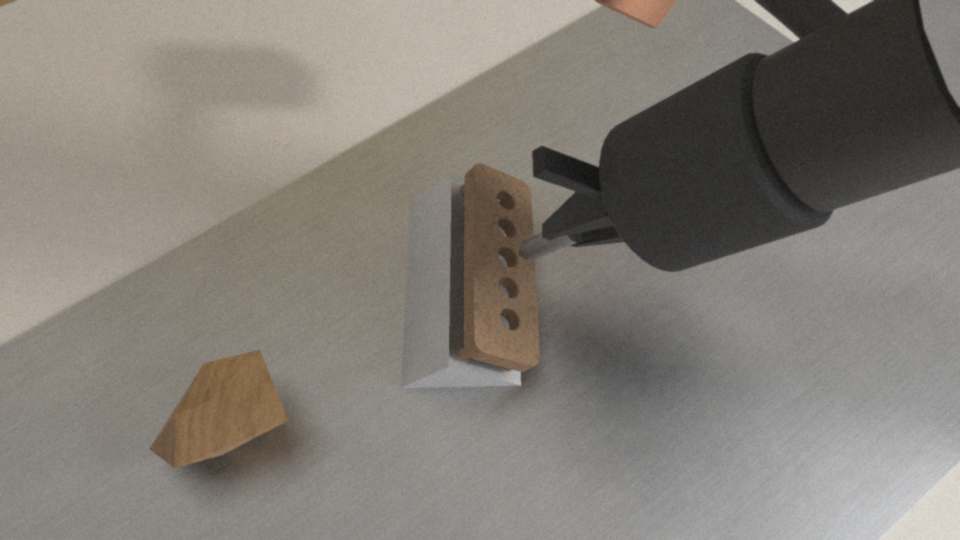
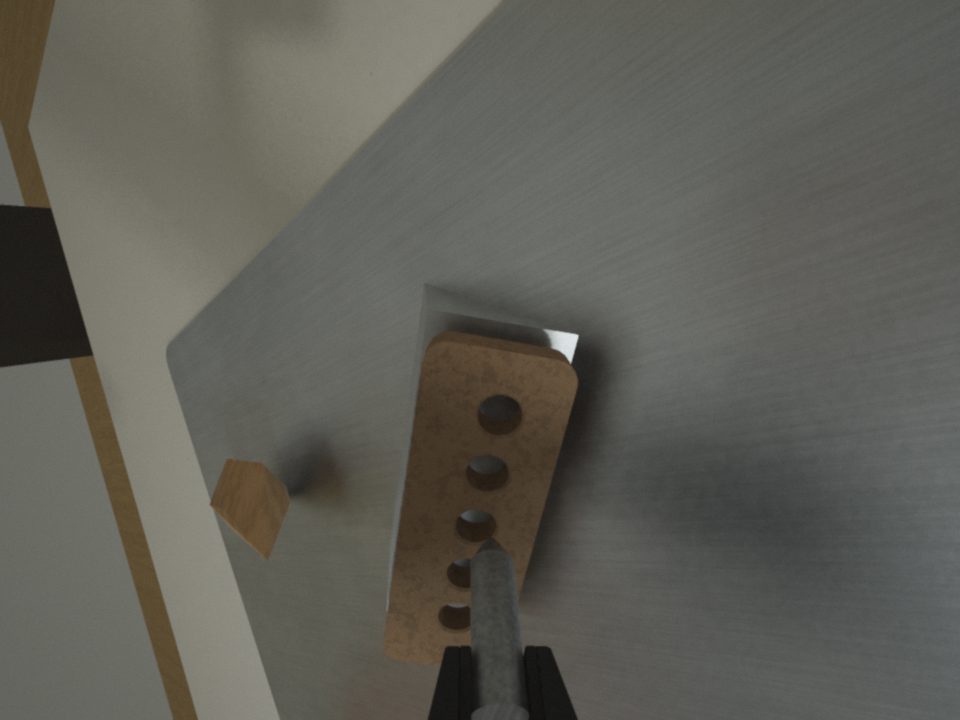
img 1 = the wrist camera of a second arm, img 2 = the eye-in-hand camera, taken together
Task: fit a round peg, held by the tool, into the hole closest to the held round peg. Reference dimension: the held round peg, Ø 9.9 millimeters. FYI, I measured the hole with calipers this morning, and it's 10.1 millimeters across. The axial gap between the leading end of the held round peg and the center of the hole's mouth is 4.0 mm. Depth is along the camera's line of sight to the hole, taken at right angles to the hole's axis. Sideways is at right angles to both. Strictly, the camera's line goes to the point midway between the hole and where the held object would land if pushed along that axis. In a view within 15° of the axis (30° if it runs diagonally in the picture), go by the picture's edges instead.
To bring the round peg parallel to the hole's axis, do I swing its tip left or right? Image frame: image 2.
right
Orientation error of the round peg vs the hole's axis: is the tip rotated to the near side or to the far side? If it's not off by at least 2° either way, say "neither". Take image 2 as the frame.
near side
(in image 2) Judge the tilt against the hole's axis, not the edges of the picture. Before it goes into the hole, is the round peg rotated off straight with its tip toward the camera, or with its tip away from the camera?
It's rotated with its tip toward the camera.
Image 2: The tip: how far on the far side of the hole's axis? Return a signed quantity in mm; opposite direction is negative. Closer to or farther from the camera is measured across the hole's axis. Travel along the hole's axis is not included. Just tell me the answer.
0
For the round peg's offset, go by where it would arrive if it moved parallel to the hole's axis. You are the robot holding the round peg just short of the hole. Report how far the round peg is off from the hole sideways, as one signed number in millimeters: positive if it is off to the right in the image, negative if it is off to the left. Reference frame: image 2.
+4 mm
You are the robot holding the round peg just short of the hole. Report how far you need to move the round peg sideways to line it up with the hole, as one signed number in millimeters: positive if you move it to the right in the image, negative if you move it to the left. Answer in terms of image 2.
-4 mm
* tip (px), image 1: (520, 253)
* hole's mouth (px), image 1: (508, 256)
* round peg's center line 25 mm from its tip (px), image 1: (558, 237)
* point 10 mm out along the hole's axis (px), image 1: (522, 246)
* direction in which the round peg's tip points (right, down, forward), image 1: [-0.61, 0.26, 0.75]
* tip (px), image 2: (490, 540)
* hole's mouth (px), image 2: (475, 527)
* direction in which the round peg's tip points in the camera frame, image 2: [-0.02, -0.50, 0.87]
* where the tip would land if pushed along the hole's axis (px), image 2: (490, 528)
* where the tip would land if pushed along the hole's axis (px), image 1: (514, 257)
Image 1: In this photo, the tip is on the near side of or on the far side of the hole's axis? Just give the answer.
far side
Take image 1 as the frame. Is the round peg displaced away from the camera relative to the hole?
Yes
